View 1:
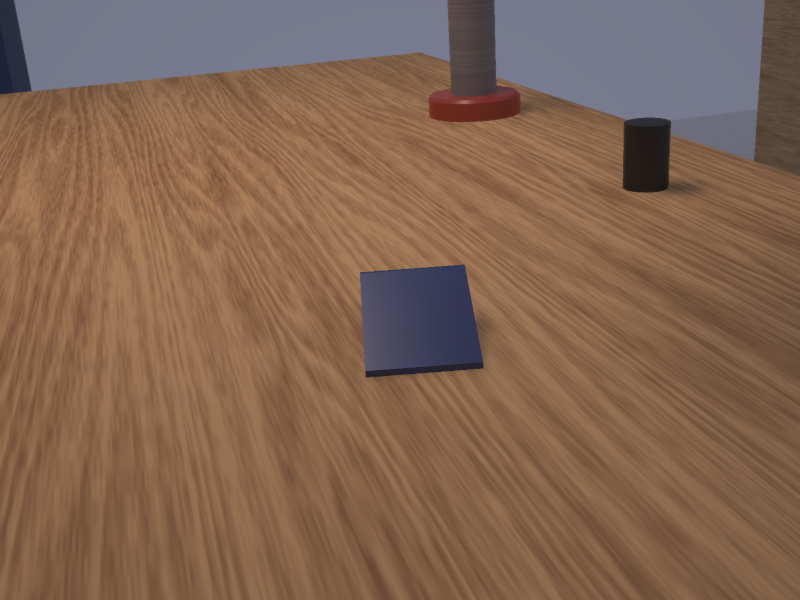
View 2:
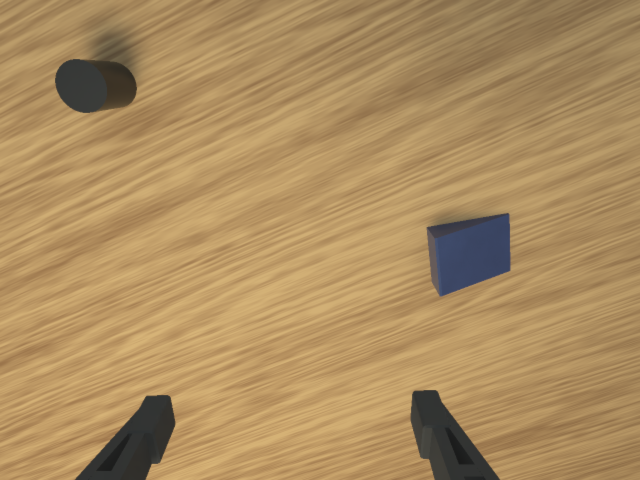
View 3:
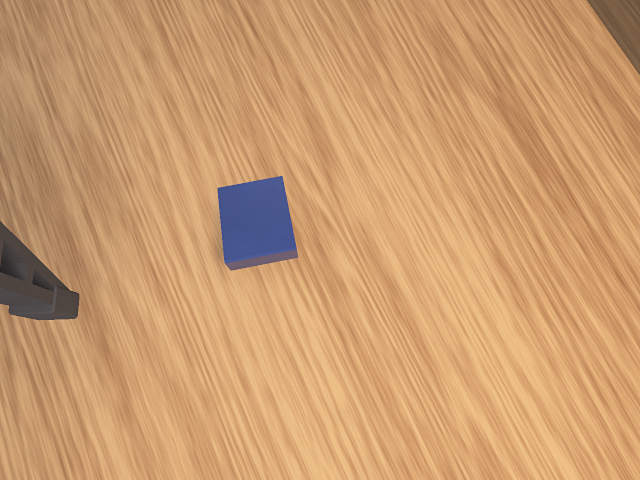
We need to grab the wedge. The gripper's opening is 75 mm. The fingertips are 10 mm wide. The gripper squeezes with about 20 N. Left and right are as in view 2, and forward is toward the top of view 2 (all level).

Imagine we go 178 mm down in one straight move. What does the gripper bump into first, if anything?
Nothing
